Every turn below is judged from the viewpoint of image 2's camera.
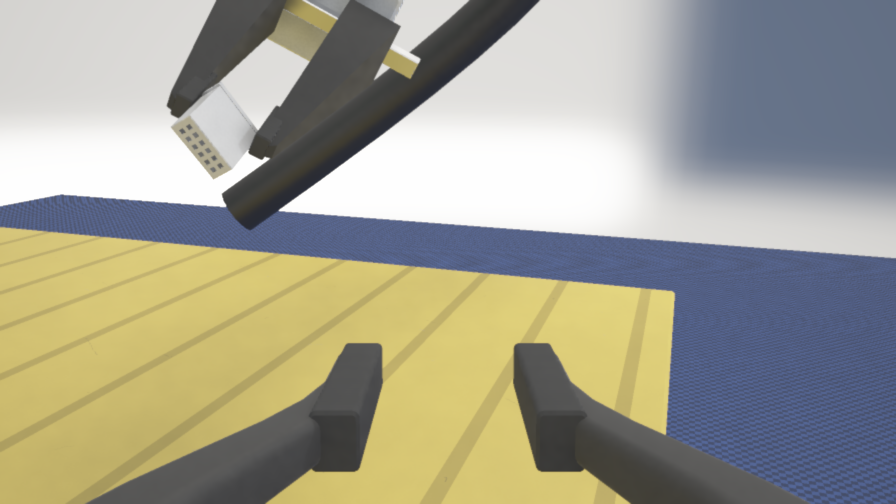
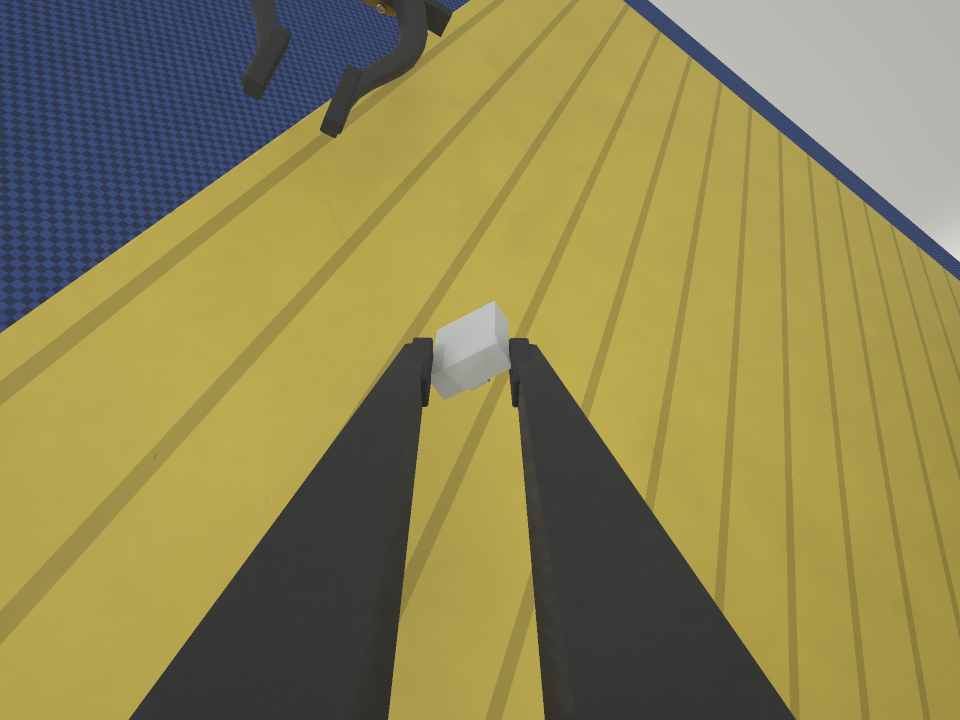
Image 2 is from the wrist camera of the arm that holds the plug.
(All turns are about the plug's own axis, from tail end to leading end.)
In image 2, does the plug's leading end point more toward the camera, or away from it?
Away

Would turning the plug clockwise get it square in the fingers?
Yes
